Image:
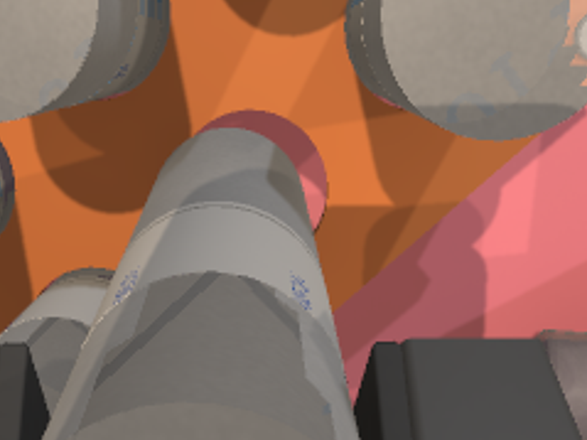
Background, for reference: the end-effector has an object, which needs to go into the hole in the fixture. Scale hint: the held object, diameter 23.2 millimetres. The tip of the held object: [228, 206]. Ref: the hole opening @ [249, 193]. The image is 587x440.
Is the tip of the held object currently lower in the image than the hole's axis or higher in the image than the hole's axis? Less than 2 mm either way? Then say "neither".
neither

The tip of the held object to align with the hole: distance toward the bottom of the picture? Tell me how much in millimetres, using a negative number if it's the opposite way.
-2

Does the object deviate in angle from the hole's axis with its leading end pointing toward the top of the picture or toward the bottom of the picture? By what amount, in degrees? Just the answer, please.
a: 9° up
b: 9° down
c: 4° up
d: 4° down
c

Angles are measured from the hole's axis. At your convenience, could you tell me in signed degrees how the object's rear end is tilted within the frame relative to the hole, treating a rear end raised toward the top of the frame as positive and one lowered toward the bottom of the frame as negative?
-4°

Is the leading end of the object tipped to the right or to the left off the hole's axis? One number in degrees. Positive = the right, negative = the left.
-2

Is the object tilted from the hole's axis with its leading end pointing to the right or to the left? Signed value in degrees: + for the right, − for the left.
-2

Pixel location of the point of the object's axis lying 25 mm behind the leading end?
[224, 252]

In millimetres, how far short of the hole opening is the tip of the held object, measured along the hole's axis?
Can't tell exactly from nearly end-on: probably 0 to 9 mm. A look from the side would settle it.

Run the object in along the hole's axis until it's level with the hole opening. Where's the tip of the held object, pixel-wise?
[229, 203]

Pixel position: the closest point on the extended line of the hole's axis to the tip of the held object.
[249, 196]

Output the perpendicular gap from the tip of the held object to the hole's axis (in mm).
3
